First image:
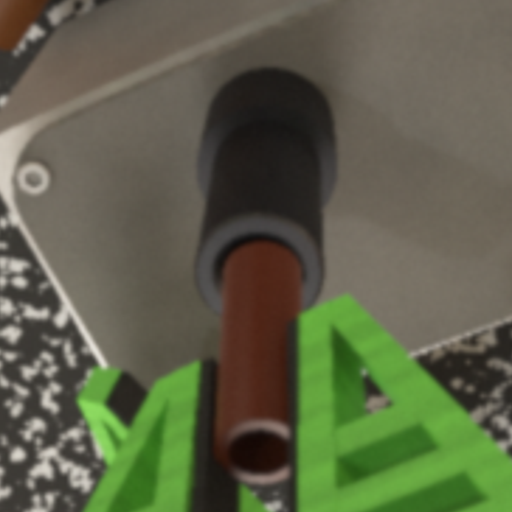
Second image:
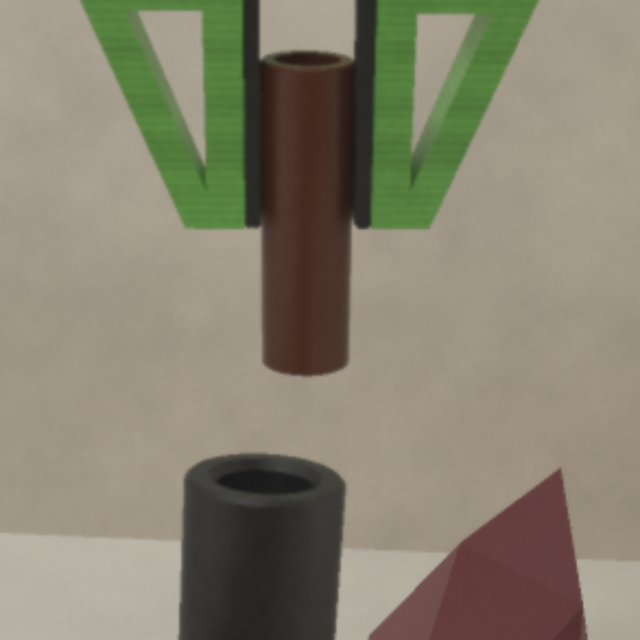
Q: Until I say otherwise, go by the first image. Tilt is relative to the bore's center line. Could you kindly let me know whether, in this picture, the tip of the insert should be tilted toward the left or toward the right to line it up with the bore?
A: The tip should be tilted toward the right.
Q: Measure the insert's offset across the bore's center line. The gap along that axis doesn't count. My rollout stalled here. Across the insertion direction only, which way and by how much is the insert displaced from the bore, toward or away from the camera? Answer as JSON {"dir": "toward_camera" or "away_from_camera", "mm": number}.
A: {"dir": "toward_camera", "mm": 4.6}
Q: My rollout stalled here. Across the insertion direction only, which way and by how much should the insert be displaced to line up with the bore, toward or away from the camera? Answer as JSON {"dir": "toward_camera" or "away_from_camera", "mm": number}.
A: {"dir": "away_from_camera", "mm": 4.6}
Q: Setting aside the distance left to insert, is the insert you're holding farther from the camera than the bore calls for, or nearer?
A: Nearer
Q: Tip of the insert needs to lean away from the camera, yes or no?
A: Yes
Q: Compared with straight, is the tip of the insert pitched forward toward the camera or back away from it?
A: The tip is pitched forward toward the camera.
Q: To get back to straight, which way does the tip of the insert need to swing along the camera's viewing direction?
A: Away from the camera
